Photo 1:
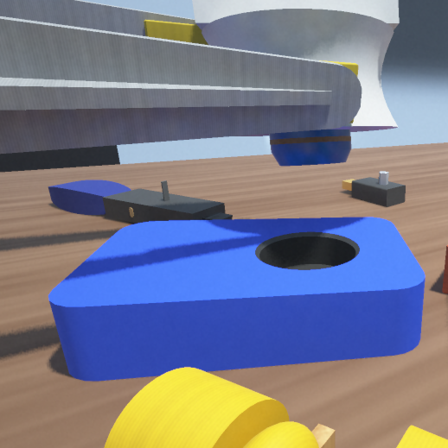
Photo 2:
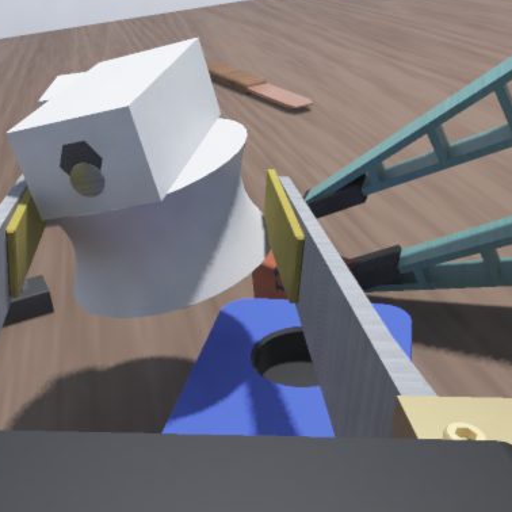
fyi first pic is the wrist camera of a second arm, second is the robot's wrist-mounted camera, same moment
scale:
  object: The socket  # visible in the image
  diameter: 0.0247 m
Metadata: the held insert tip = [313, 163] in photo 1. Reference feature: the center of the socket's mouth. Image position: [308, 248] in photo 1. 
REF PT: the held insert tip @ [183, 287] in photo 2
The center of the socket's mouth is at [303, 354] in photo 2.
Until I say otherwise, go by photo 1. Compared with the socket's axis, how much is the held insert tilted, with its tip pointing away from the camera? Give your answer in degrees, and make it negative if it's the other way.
-9

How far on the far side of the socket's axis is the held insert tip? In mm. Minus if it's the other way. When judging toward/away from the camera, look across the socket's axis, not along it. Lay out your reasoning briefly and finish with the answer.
Photo 1: tip at [313, 163], socket at [308, 248]
Photo 2: tip at [183, 287], socket at [303, 354]
Let g be the gap along the axis, d the offset away from photo 1's camera, and s the offset to the right in photo 1
s ≈ 2.0 mm
In photo 1 it looks 26.6 mm out along the axis: 0.93 g + 0.37 d = 26.6
In photo 2 it looks -29.5 mm across the axis (right is positive): -0.98 d + 0.21 s = -29.5
Solving: g = 16.5 mm, d = 30.5 mm
Answer: 30.5

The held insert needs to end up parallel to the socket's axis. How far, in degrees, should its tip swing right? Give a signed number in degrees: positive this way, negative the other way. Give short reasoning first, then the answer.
Tip at [313, 163]
30 mm back along its center line: [303, 60]
If it were straight, that would be at [310, 59]
The difference has a component of 7.0 px left
At about 3.5 px/mm, that's 7.0 / 3.5 = 2.0 mm
Its top leans asin(2.0 / 30) = 4° that way, so its tip points right
Answer: -4

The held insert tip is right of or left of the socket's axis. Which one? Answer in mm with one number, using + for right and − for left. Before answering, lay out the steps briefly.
Tip at [313, 163], socket at [308, 248]
Gap along the axis ≈ 16.5 mm
Pushed straight in, it lands at [314, 214]
Its miss has a component of 6.8 px right
Scale that way ≈ 3.47 px/mm
Offset = 6.8 / 3.47 = 2.0 mm
Answer: 2.0
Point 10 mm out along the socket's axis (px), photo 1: [307, 212]
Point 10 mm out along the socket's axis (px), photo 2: [300, 320]
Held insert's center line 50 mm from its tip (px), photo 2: [122, 111]
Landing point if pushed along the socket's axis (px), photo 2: [191, 341]
